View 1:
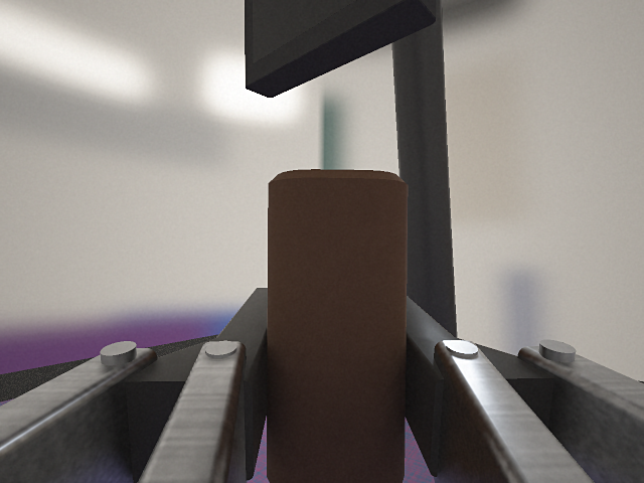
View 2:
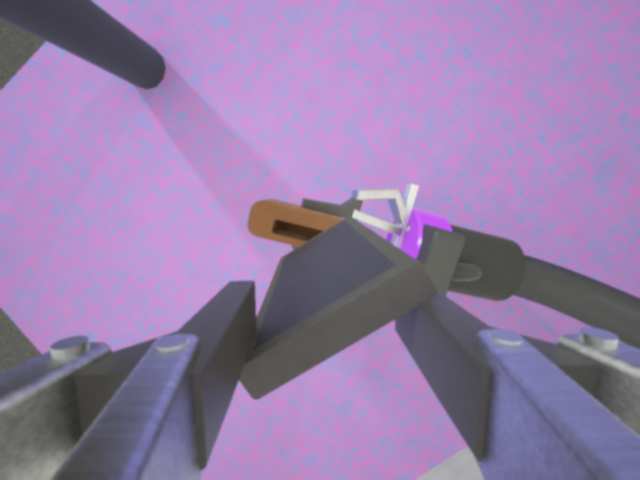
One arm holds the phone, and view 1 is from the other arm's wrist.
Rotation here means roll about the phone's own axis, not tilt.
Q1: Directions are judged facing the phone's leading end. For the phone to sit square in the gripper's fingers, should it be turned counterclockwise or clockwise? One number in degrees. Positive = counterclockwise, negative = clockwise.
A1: 31

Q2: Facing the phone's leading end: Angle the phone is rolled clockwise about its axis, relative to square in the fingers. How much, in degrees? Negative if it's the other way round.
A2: 31

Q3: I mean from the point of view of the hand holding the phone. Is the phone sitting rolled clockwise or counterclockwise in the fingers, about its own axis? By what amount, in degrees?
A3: Counterclockwise, 31 degrees
